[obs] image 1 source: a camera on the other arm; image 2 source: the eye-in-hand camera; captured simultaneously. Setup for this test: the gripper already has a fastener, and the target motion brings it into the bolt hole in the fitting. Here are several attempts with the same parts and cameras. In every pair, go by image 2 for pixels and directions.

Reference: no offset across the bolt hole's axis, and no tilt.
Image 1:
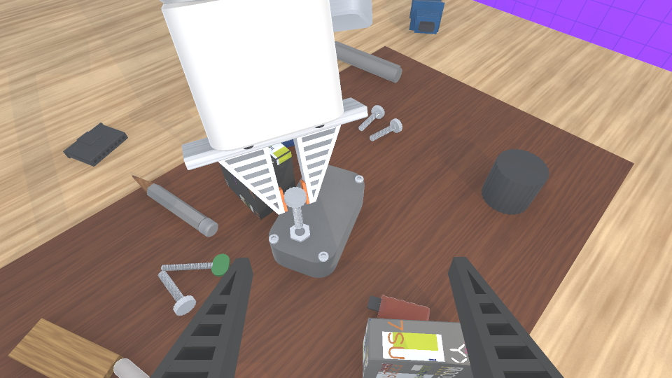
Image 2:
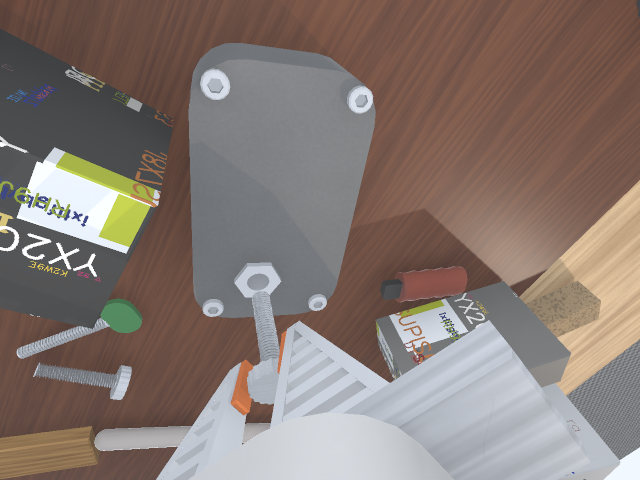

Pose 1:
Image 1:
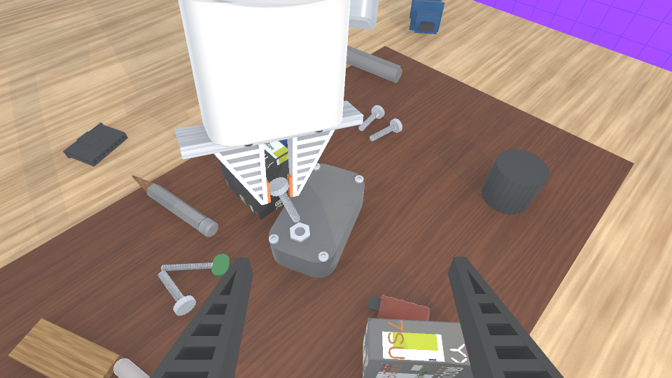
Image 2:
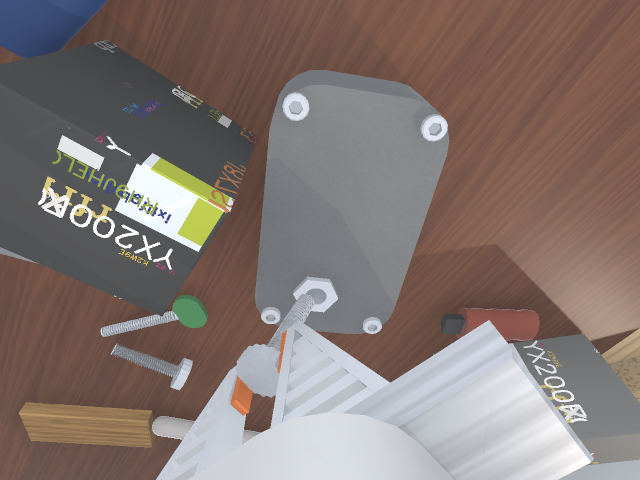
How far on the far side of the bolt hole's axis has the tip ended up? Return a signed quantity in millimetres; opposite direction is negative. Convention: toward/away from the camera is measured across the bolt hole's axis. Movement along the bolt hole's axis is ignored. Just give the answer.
-4
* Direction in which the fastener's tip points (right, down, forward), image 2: [0.32, -0.43, 0.85]
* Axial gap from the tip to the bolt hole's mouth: 6 mm
